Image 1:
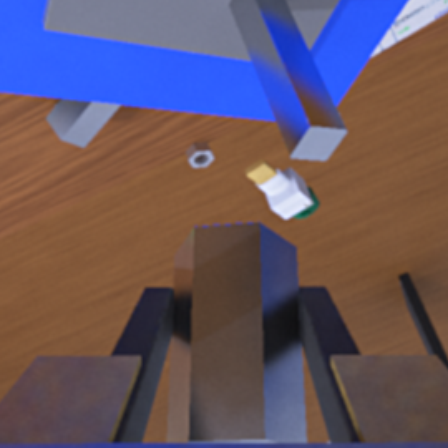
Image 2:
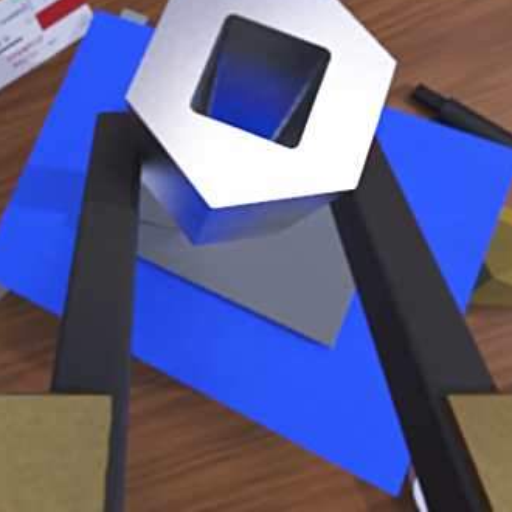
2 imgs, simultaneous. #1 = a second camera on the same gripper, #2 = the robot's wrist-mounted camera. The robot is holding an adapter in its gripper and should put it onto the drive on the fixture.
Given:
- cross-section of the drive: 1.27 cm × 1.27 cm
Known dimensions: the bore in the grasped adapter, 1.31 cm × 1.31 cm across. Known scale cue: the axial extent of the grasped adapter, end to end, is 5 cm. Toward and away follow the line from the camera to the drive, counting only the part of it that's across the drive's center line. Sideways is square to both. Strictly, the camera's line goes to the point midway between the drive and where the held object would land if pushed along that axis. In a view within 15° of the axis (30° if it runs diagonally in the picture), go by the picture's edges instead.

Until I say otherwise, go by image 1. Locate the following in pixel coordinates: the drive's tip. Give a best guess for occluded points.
(318, 144)
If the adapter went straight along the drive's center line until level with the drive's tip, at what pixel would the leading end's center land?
(207, 165)
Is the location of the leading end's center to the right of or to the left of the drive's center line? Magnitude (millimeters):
30.5 mm left
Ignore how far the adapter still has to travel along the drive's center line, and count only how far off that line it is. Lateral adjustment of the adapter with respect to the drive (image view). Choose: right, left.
Right
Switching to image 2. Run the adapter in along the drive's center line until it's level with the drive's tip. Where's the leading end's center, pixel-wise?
(244, 186)
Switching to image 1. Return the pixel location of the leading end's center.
(234, 250)
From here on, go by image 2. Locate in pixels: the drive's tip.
(115, 185)
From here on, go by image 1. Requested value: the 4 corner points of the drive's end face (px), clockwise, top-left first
(310, 126), (348, 130), (326, 160), (289, 158)
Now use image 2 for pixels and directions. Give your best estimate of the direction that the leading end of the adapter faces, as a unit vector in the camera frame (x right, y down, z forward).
[0.00, 0.28, 0.96]
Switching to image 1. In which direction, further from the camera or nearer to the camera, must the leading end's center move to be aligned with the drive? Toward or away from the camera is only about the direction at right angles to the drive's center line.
further
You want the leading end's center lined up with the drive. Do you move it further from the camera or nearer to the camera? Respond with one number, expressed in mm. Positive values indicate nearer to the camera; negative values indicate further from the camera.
-9.7
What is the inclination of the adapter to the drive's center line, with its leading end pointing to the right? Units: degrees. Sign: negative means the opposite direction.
15.6
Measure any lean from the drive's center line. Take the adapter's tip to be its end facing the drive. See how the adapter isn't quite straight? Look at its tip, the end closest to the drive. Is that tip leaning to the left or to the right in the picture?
Right
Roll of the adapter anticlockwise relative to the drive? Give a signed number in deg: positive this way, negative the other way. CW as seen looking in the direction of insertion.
2.1
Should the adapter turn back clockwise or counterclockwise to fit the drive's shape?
clockwise
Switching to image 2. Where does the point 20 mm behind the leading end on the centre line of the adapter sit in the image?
(234, 144)
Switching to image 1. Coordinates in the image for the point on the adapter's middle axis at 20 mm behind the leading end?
(235, 324)
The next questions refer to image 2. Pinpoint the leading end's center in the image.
(223, 169)
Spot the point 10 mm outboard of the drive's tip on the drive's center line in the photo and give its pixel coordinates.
(100, 180)
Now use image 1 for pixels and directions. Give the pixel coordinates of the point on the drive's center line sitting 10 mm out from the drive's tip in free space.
(330, 171)
